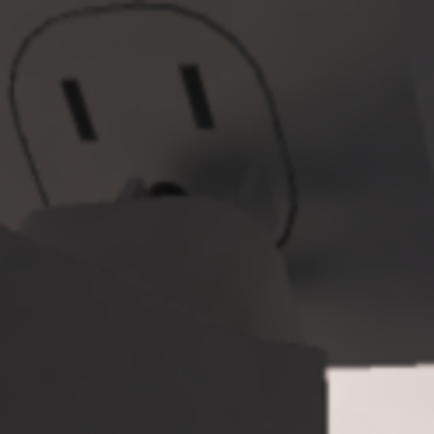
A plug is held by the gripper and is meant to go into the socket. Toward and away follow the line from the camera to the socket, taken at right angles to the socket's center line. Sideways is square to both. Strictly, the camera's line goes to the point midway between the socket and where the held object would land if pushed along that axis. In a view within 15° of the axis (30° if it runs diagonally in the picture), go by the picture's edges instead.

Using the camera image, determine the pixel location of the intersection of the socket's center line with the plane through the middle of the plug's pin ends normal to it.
(146, 160)

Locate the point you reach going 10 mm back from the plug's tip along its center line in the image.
(190, 300)

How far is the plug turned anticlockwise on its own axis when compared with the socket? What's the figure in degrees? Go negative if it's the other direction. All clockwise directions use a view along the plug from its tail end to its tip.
-1

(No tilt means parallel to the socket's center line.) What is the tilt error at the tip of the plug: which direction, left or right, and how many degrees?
Left, 3°

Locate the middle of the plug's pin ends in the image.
(218, 241)

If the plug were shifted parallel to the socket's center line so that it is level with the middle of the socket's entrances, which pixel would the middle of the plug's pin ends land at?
(223, 232)

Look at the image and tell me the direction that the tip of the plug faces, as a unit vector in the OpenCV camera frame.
[0.24, -0.66, 0.71]

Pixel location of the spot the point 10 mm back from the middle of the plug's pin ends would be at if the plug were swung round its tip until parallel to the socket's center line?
(186, 296)

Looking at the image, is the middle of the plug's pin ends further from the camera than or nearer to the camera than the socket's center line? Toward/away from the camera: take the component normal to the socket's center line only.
further

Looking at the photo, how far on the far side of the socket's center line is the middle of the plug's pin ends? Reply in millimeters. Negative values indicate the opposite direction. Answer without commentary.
3.4

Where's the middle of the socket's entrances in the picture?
(152, 151)
